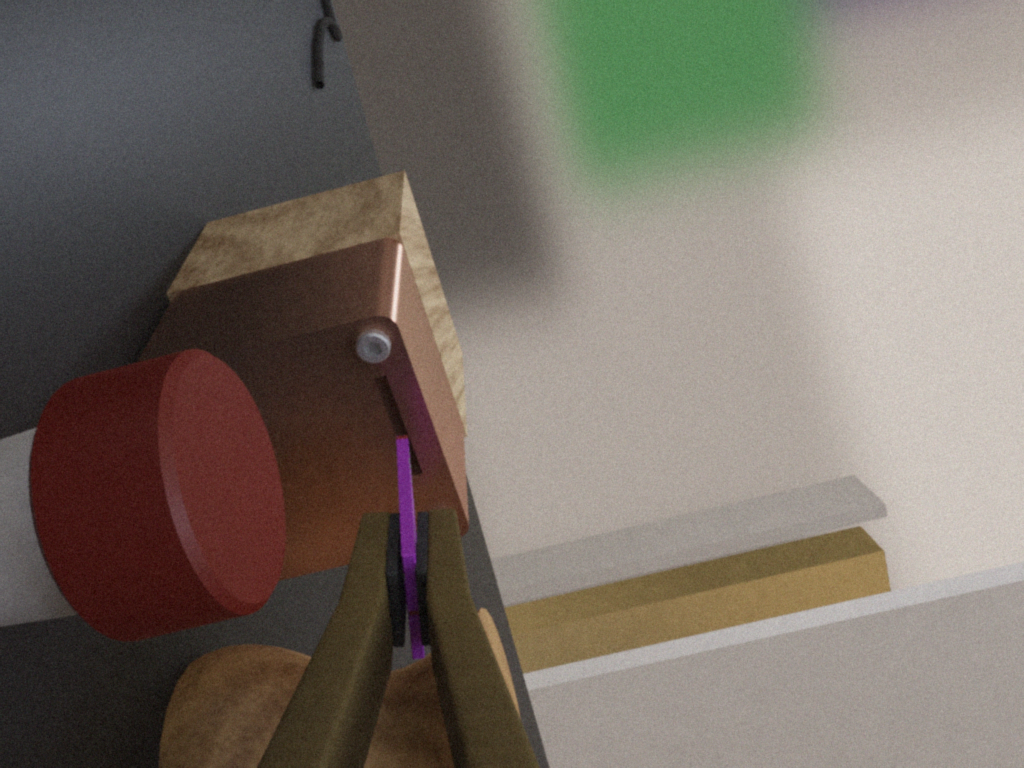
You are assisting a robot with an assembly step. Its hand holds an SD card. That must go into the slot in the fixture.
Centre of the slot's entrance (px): [399, 427]
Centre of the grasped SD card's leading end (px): [406, 485]
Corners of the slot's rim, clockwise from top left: [373, 378], [385, 375], [423, 473], [411, 476]
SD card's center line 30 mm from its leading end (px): [413, 600]
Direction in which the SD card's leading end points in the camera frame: [-0.13, -0.53, 0.84]
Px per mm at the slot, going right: 5.1
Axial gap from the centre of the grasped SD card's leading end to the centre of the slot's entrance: 8 mm
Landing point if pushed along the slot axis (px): [407, 460]
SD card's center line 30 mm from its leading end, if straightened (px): [402, 600]
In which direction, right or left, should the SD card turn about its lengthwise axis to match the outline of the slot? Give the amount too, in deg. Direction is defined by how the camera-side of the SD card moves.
Left, 13°
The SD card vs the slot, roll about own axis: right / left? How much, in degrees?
Right, 13°
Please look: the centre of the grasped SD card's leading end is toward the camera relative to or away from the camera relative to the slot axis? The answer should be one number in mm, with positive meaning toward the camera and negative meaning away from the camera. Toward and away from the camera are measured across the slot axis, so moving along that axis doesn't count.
-8
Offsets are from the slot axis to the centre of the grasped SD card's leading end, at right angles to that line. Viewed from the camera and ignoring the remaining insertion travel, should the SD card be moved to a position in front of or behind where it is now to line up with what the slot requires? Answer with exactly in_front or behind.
in_front
